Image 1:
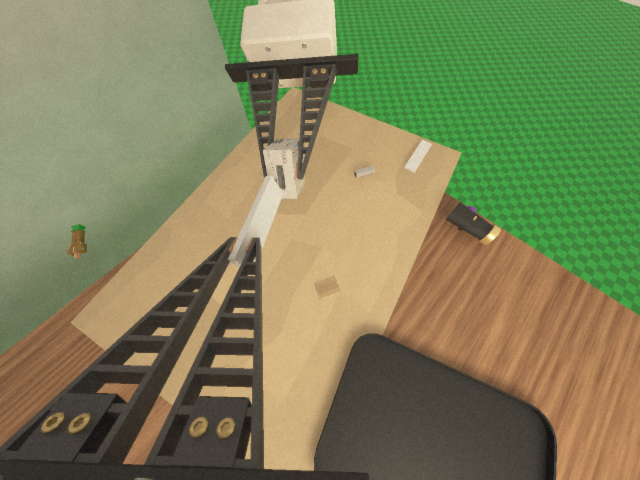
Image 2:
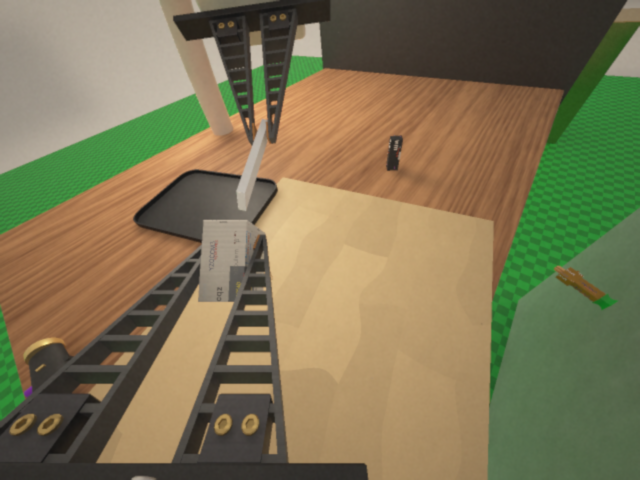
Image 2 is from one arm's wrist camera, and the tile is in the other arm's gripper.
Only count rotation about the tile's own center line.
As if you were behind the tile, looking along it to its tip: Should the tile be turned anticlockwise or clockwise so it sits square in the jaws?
clockwise
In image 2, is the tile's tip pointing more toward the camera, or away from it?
toward
